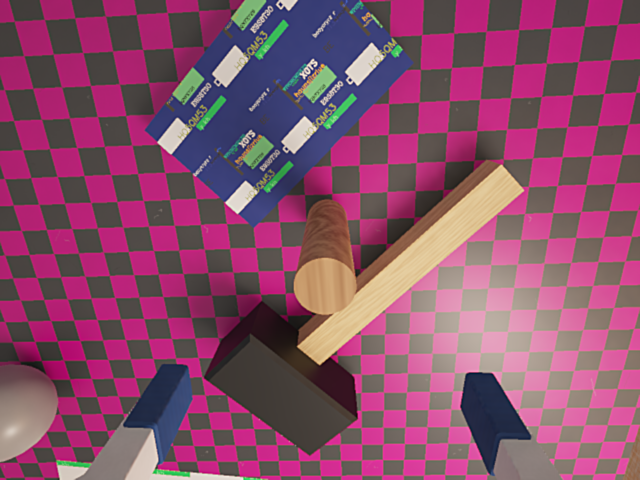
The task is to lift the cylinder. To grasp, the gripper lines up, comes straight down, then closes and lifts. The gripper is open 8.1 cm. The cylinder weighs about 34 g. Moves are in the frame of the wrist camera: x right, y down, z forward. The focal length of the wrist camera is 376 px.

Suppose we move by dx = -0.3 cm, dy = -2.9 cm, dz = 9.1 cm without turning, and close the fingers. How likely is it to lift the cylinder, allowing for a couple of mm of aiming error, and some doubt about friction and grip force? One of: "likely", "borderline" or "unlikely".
borderline
